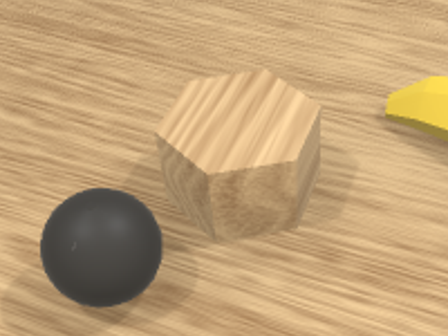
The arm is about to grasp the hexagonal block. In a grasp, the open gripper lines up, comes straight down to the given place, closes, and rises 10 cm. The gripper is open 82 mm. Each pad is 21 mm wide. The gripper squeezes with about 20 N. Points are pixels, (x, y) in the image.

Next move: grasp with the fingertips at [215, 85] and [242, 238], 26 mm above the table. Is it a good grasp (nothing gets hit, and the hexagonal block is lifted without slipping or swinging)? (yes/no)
yes
